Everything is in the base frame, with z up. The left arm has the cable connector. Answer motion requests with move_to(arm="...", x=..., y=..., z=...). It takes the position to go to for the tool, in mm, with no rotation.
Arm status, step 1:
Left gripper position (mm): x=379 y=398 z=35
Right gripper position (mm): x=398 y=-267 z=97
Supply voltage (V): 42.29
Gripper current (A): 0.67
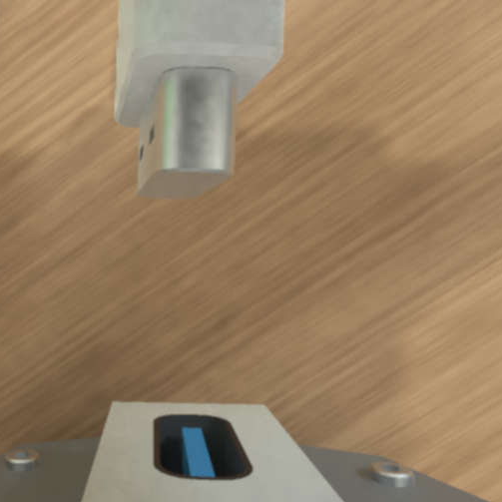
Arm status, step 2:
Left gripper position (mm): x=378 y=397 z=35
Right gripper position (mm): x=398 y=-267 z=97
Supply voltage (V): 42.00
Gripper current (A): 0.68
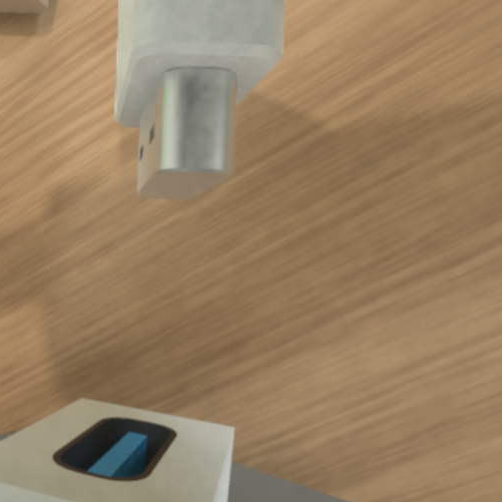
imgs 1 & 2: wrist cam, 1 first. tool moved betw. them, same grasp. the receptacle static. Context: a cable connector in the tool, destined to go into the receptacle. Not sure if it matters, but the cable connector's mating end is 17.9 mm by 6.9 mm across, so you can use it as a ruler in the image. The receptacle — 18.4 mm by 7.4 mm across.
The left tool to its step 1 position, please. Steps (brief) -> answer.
Now at x=378 y=397 z=35
Move by x=1 y=1 z=0
x: 378 + 1 = 379
y: 397 + 1 = 398
z: 35 + 0 = 35
So: move_to(arm="left", x=379, y=398, z=35)
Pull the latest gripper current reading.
0.68 A
